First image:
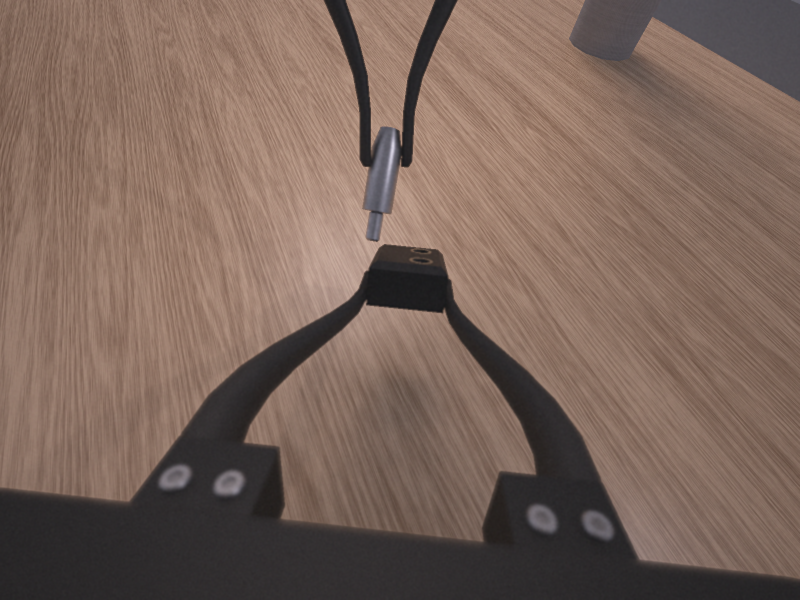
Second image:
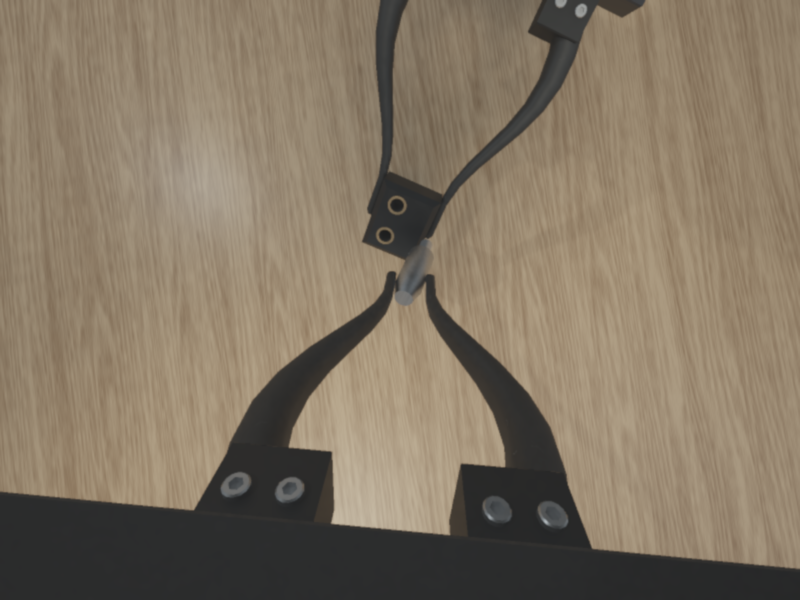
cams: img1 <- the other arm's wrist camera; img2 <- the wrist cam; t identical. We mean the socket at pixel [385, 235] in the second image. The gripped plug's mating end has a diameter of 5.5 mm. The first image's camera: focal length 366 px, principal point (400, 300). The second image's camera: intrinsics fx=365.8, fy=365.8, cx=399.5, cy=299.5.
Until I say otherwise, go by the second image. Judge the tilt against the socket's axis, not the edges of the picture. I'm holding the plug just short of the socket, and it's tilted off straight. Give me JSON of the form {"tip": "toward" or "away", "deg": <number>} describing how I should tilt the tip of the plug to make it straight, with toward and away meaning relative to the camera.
{"tip": "away", "deg": 9.8}
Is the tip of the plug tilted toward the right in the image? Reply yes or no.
yes
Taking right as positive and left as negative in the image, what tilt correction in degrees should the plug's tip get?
-5.2°
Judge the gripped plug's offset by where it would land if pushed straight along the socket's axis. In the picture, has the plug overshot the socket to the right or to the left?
It has overshot to the right.
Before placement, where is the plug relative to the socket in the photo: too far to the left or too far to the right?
It's too far to the right.
